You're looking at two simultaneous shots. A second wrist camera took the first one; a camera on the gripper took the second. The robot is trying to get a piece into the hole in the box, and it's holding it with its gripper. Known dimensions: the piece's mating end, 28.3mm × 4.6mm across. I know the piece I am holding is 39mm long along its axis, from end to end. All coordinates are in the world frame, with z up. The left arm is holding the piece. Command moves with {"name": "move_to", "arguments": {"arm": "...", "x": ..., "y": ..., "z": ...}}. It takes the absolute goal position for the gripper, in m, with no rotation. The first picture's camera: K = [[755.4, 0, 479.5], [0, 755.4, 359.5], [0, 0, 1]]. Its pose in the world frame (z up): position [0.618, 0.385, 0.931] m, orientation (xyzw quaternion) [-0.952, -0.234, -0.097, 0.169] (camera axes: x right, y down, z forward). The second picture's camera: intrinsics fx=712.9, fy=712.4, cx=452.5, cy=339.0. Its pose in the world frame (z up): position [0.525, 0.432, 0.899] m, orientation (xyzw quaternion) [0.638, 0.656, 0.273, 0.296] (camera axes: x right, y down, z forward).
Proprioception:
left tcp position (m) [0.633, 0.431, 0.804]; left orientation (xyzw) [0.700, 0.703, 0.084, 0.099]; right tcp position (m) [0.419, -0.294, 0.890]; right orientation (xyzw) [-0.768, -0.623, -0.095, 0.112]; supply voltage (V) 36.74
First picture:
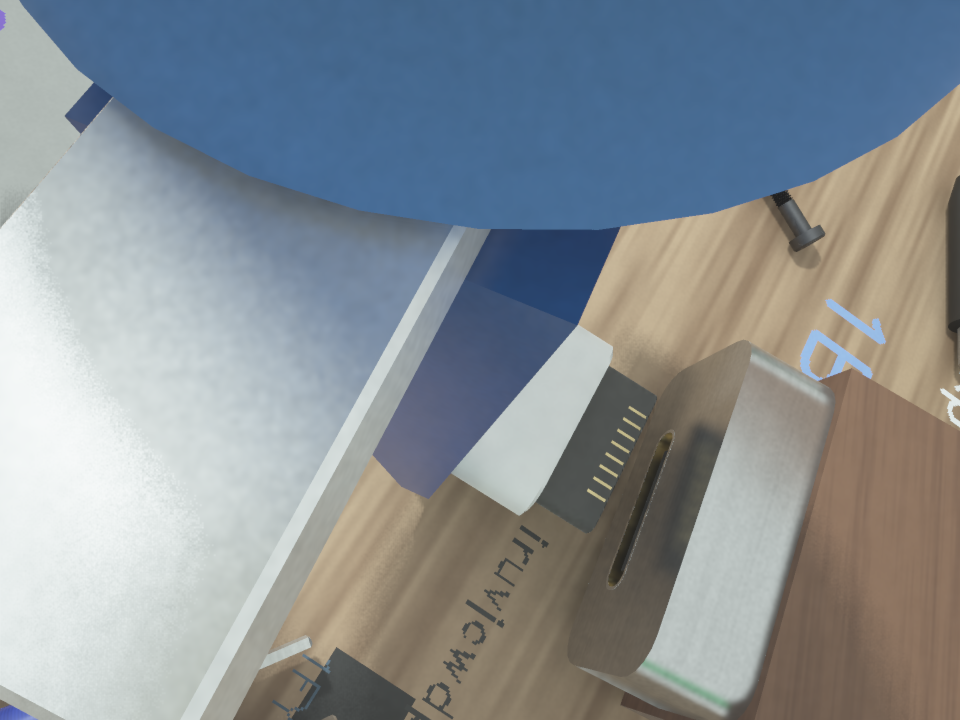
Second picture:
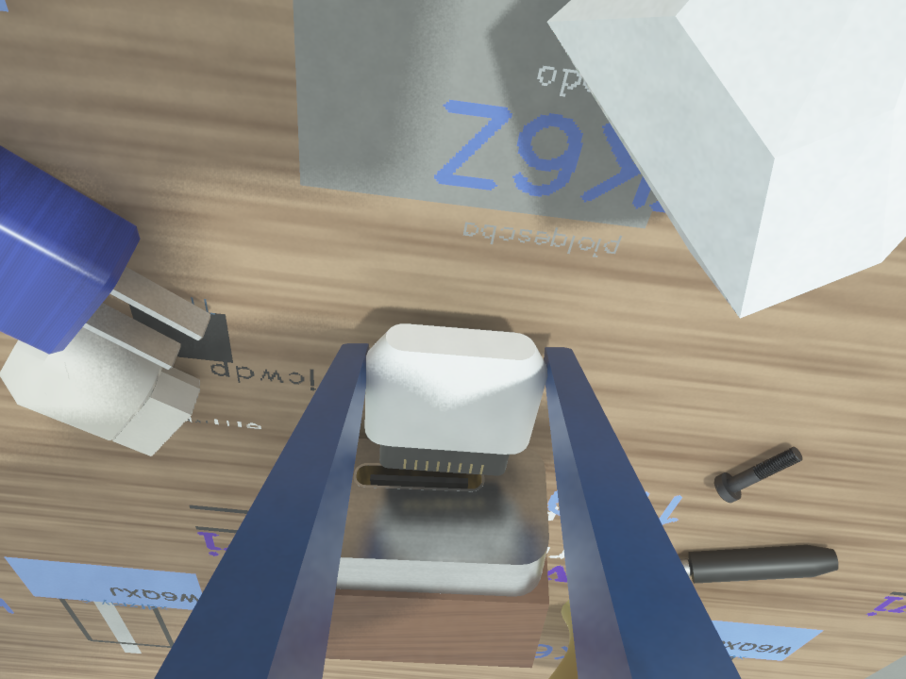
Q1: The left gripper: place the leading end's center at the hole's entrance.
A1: {"name": "move_to", "arguments": {"arm": "left", "x": 0.639, "y": 0.426, "z": 0.804}}
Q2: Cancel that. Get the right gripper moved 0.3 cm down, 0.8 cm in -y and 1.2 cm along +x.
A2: {"name": "move_to", "arguments": {"arm": "right", "x": 0.431, "y": -0.302, "z": 0.887}}
